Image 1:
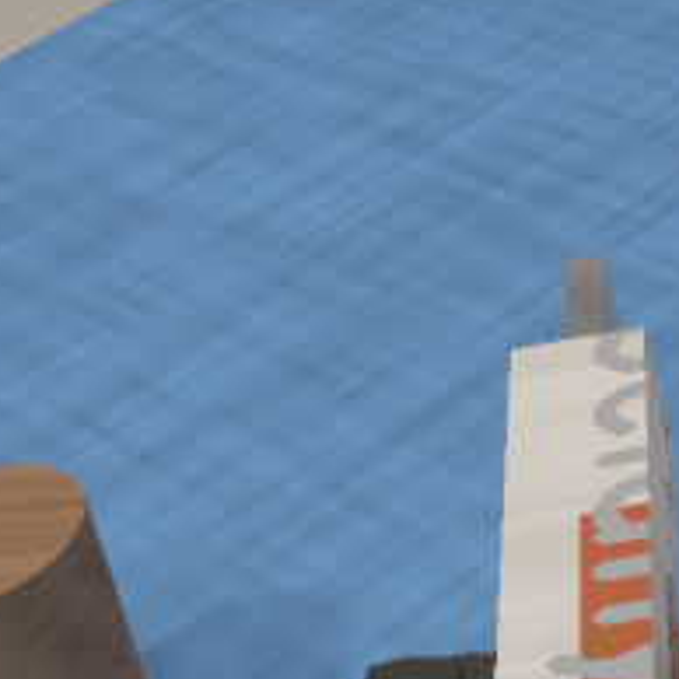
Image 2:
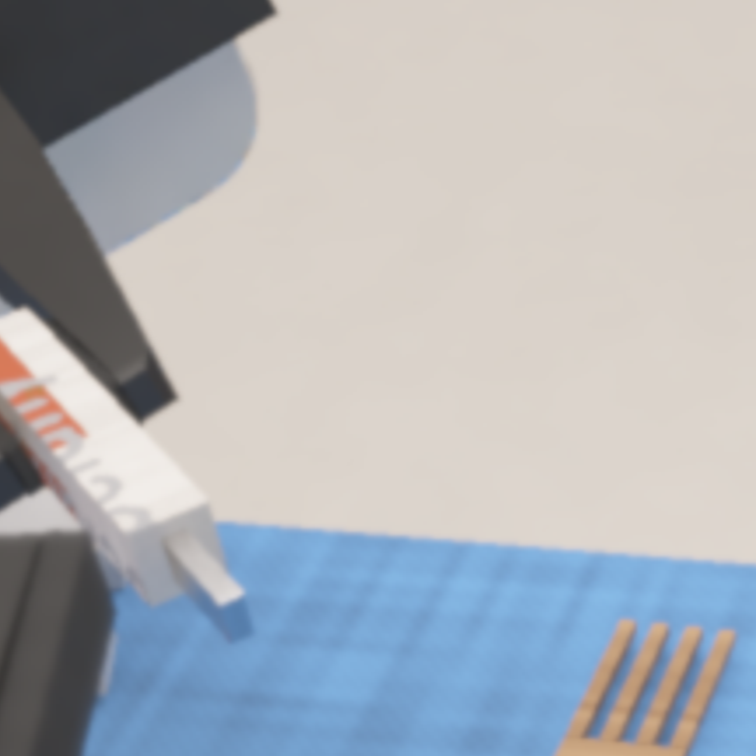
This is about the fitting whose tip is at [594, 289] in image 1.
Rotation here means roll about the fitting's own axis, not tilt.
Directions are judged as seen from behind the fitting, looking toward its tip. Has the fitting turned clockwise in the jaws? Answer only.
no
